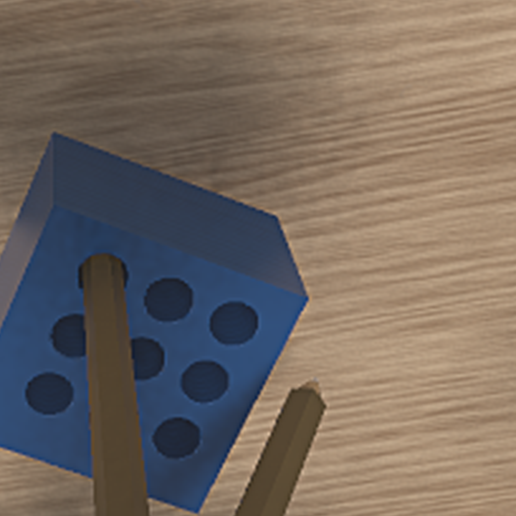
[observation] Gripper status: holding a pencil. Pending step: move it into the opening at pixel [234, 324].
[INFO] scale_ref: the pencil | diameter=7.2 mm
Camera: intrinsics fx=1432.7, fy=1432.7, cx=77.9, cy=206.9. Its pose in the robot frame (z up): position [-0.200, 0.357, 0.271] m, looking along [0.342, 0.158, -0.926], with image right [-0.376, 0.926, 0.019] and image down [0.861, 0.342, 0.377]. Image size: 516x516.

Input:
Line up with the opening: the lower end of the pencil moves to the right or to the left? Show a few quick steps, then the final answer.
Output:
Leading end at (315, 379), opening at (234, 324)
Gap along the axis ≈ 20.1 mm
Pushed straight in, it lands at (296, 325)
Its miss has a component of 59.3 px to the right
Scale that way ≈ 5.55 px/mm
Offset = 59.3 / 5.55 = 10.7 mm
Final answer: Left
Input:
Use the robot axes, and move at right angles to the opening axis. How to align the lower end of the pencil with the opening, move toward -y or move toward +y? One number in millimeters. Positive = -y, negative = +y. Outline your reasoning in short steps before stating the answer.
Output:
Move to the right ≈ -10.7 mm, along [-0.64, 0.76, 0.00]
Move away from the viewer ≈ -3.8 mm, along [0.76, 0.64, 0.00]
y: -10.7 × 0.76 + -3.8 × 0.64 = -10.6 mm
Final answer: 10.6
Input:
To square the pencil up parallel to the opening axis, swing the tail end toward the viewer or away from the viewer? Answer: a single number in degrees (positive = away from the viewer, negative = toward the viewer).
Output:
8
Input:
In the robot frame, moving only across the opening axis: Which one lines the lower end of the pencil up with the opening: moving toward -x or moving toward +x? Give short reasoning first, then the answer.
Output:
Move to the right ≈ -10.7 mm, along [-0.64, 0.76, 0.00]
Move away from the viewer ≈ -3.8 mm, along [0.76, 0.64, 0.00]
x: -10.7 × -0.64 + -3.8 × 0.76 = 4.0 mm
Final answer: +x
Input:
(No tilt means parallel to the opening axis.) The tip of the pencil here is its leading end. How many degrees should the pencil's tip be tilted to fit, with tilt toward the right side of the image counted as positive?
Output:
-19°
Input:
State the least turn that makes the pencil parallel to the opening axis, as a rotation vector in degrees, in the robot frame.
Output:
[-19, -6, 0]
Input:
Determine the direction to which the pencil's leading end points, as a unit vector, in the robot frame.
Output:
[-0.10, 0.33, -0.94]
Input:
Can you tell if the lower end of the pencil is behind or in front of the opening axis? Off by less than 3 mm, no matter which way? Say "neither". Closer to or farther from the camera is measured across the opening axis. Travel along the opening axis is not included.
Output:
Behind
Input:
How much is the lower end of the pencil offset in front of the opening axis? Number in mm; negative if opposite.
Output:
-3.8
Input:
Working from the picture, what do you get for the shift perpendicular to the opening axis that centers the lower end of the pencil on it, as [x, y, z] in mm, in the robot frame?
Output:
[4.0, -10.6, 0.0]
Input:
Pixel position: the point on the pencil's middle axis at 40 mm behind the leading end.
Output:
(264, 501)
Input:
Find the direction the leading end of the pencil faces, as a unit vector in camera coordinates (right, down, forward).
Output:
[0.33, -0.33, 0.89]
